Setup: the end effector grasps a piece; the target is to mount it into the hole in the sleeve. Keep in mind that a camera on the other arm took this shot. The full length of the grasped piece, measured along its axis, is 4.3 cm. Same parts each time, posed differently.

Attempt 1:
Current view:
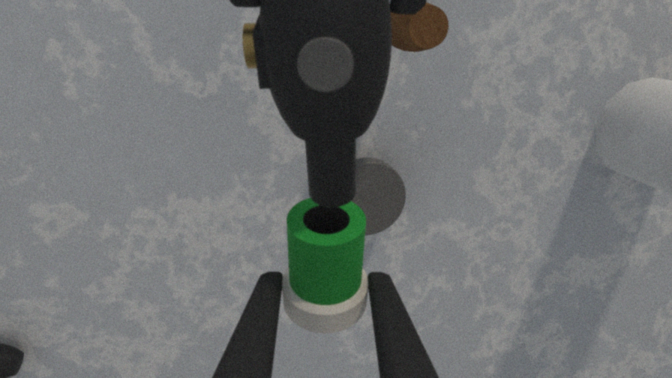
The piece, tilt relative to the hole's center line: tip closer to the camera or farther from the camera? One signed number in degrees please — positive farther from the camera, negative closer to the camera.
1.1
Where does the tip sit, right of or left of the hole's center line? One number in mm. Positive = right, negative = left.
1
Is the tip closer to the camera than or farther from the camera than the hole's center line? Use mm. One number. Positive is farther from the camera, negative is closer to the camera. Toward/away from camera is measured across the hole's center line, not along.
1
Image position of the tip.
[332, 193]
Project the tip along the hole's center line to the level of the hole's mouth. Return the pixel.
[332, 216]

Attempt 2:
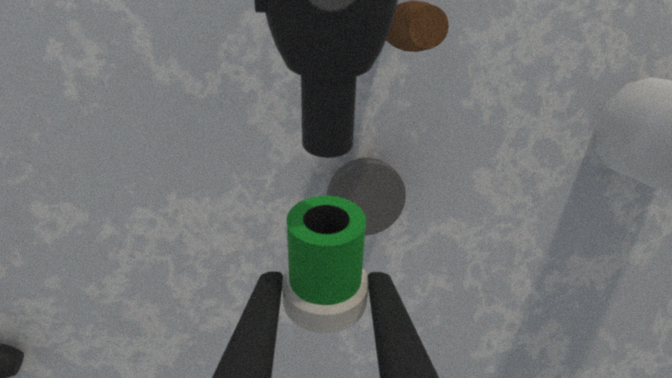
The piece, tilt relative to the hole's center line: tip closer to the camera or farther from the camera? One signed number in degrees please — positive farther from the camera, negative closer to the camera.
0.0
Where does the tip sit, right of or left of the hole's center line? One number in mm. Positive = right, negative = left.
0
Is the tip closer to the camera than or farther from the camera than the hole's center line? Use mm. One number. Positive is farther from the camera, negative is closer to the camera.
0
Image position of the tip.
[327, 145]
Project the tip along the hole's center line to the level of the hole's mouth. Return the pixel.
[326, 219]

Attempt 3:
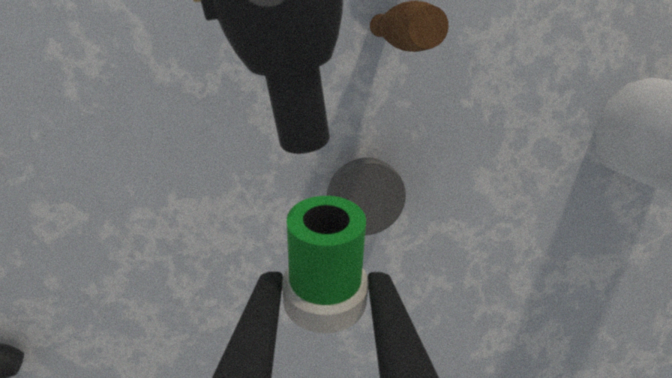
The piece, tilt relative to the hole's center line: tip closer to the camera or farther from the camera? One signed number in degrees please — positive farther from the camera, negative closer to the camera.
-1.8
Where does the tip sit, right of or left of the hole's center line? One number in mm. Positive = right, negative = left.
-4
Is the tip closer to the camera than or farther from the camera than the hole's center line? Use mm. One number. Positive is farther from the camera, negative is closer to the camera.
1
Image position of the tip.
[305, 141]
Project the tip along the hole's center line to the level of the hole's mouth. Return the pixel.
[306, 214]

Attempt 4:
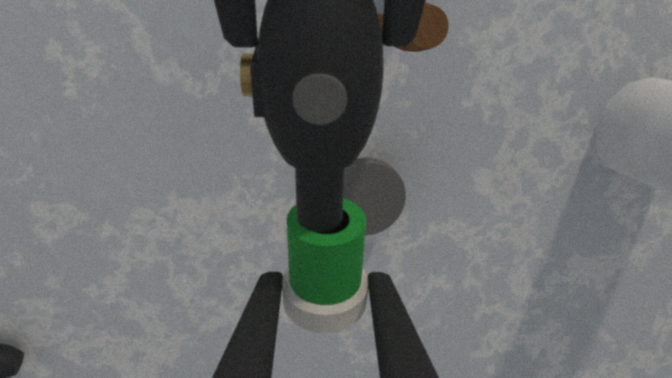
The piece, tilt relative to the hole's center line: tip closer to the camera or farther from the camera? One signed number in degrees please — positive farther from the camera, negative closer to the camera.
0.0
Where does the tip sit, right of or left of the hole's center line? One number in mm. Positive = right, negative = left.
-1
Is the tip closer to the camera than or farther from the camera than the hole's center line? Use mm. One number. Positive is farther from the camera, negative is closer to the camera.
0
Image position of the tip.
[319, 217]
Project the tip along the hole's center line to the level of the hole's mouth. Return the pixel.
[319, 218]

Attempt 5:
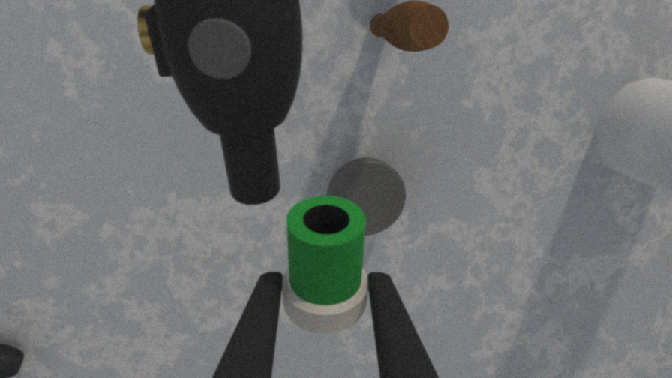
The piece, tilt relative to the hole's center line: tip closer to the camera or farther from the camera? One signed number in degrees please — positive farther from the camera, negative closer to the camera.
0.8
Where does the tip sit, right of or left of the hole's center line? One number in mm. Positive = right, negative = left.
-13
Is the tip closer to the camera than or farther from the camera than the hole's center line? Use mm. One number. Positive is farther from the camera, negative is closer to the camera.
-2
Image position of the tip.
[255, 190]
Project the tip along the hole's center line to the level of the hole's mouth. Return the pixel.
[258, 228]

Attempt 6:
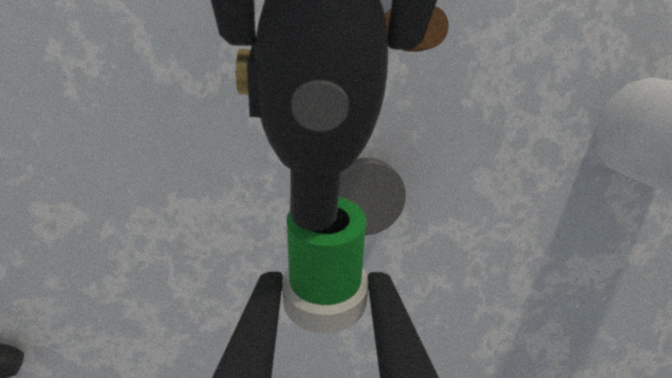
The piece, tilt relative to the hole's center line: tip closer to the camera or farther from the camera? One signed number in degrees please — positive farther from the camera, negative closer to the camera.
4.9
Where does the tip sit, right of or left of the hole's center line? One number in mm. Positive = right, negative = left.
-2
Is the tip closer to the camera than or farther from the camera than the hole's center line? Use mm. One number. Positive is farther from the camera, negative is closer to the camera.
-1
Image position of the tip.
[313, 214]
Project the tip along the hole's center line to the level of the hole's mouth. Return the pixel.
[313, 222]

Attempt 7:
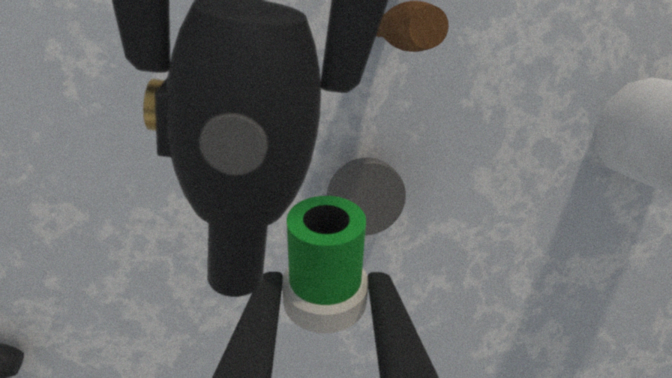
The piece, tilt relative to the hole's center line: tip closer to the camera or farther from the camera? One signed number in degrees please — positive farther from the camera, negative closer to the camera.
-3.4
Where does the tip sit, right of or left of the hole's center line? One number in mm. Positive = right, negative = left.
-17
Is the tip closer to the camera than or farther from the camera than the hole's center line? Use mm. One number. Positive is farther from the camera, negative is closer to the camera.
-15
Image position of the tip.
[235, 278]
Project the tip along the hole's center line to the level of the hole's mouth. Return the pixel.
[235, 281]

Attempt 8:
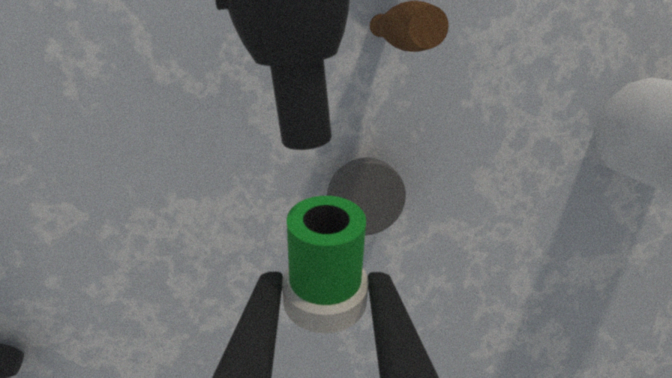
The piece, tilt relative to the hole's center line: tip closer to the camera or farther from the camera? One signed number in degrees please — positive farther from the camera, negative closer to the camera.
-8.5
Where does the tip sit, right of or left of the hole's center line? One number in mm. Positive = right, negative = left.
-4
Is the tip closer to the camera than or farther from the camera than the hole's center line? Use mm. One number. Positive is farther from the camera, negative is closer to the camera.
2
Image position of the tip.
[307, 140]
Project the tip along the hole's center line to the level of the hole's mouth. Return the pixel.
[307, 213]
